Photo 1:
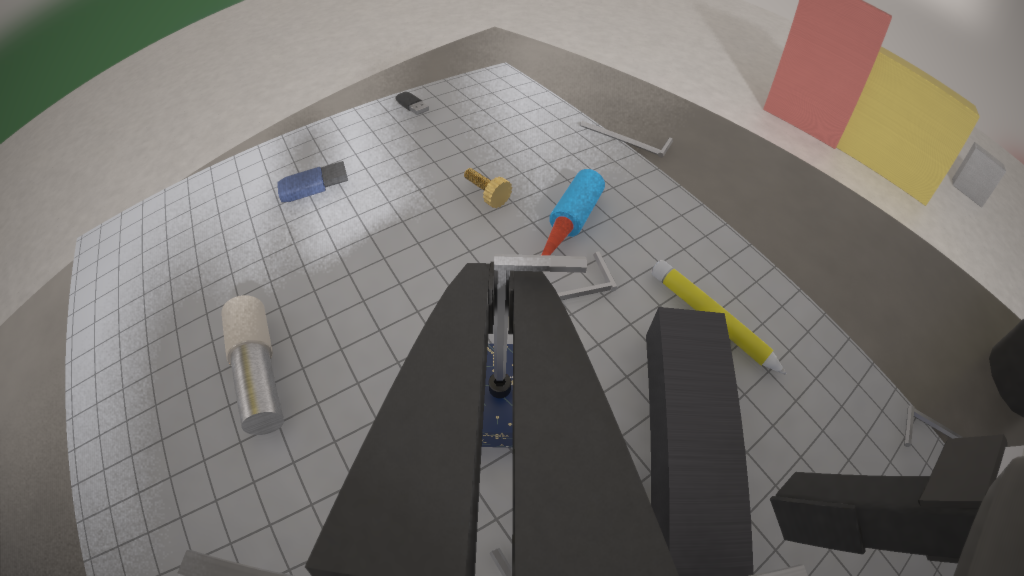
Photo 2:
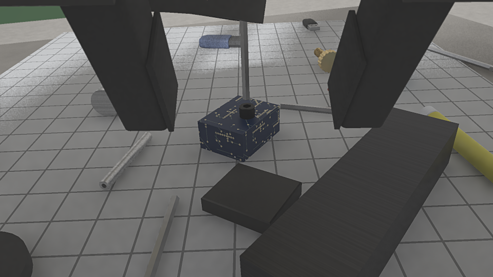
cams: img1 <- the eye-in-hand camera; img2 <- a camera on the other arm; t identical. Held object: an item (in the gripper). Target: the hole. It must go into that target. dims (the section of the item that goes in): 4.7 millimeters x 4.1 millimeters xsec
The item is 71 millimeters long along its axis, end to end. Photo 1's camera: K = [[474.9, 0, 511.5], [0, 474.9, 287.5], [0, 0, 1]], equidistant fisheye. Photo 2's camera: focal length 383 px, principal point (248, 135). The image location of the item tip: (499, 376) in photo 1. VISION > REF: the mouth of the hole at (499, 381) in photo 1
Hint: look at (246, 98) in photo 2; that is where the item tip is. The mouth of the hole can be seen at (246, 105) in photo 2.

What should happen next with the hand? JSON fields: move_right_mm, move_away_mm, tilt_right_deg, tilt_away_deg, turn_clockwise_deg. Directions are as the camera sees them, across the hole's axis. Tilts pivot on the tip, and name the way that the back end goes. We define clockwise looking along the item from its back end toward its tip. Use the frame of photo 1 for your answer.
{"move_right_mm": 0.1, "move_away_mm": 0.1, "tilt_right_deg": -1, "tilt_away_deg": 0, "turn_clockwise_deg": 0}
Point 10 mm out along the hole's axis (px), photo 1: (499, 369)
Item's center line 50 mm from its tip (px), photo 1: (501, 301)
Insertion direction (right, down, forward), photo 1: [-0.02, 0.62, 0.78]
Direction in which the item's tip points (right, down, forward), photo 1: [-0.03, 0.62, 0.78]
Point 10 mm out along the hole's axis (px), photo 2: (246, 90)
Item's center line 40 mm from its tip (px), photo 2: (243, 31)
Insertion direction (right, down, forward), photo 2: [0.04, 0.86, 0.50]
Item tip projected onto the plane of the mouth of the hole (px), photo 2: (246, 105)
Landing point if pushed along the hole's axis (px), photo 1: (499, 381)
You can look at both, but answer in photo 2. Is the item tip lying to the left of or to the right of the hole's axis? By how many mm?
Left, 0.1 mm
